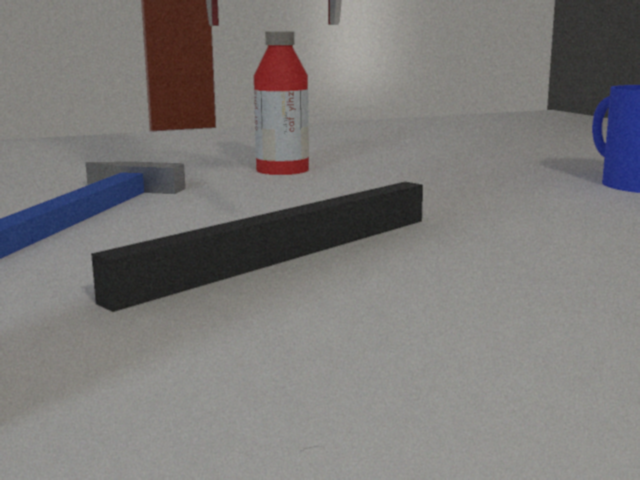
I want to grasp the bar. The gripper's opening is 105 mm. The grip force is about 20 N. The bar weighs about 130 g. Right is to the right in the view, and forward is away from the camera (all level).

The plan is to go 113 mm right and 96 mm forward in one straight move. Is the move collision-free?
Yes
